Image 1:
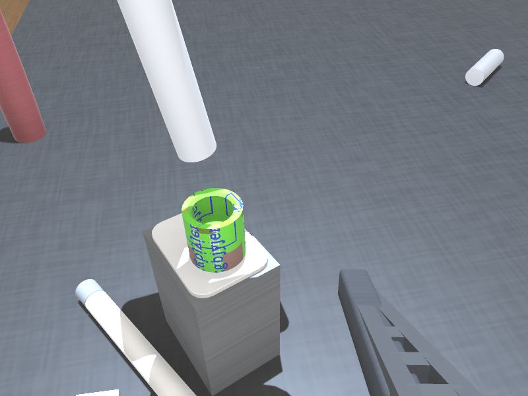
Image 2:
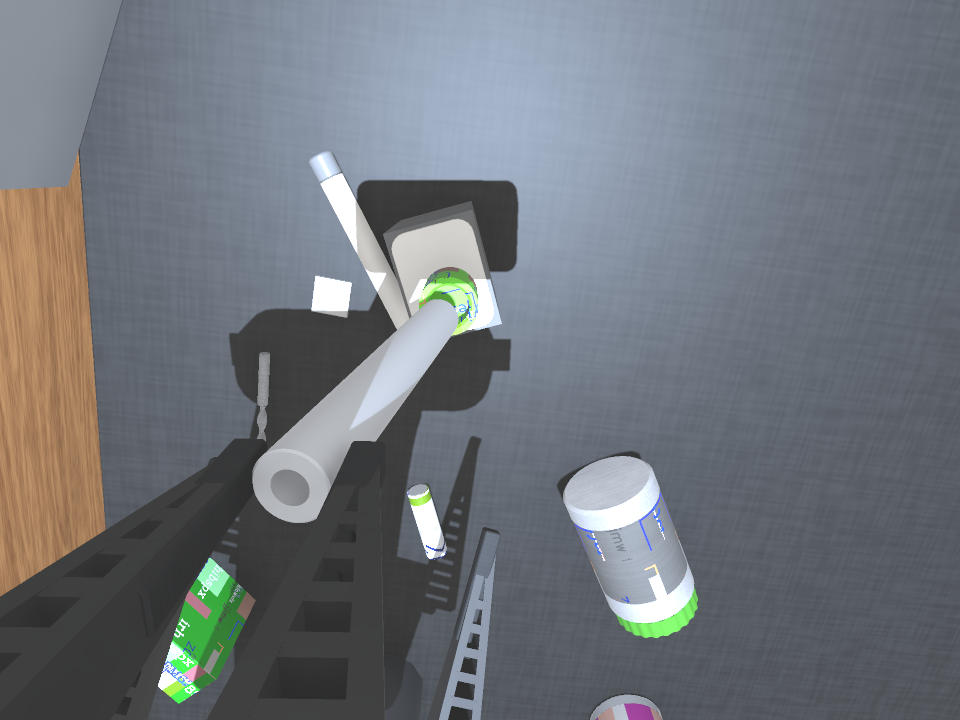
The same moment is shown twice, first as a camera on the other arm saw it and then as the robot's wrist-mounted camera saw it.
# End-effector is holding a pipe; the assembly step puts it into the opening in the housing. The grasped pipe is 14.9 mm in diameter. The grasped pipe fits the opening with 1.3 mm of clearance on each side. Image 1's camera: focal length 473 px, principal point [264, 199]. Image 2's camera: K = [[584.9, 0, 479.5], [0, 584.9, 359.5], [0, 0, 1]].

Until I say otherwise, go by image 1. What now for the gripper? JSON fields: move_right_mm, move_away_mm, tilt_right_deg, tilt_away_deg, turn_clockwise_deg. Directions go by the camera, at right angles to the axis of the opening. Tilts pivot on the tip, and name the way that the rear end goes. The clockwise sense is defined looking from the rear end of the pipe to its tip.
{"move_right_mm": 3.0, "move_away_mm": -1.5, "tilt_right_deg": 9, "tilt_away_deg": 1, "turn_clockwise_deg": 0}
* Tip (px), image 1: [197, 149]
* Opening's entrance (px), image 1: [212, 207]
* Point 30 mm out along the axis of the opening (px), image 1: [204, 146]
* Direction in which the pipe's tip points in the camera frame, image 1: [0.18, 0.71, 0.69]
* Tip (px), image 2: [438, 318]
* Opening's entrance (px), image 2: [448, 306]
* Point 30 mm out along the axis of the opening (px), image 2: [446, 325]
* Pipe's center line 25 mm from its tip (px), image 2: [422, 337]
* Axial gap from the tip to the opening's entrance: 28.3 mm
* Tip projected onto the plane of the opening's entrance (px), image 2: [442, 302]
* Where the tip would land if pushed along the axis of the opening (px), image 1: [204, 206]
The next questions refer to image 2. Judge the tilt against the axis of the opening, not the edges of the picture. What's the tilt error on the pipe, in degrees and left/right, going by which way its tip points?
9.5° right
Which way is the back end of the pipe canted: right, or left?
It's canted left.
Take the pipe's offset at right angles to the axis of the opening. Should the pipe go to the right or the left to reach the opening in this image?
The right
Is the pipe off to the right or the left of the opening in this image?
The left
